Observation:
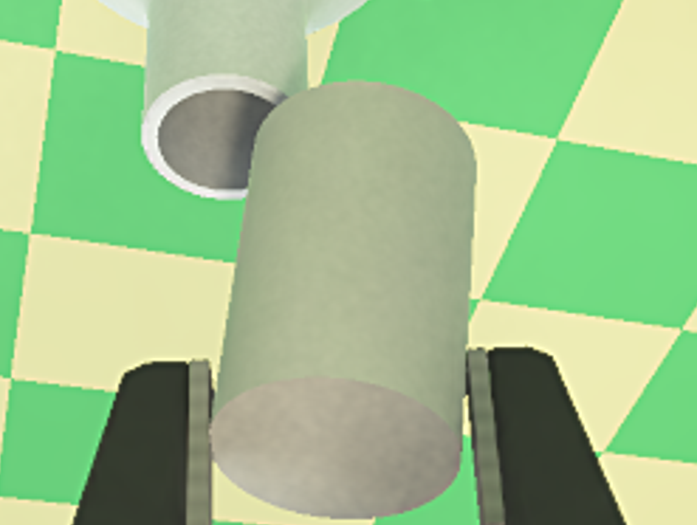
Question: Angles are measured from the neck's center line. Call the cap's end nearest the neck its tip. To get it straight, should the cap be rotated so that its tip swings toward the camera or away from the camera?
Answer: Away from the camera
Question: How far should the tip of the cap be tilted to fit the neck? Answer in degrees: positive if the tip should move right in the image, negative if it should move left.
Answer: -7°
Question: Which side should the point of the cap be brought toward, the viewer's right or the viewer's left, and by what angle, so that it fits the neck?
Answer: The viewer's left, 7°
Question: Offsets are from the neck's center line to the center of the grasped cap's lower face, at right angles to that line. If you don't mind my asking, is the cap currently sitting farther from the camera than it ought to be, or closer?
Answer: closer
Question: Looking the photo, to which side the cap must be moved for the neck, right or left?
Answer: Left
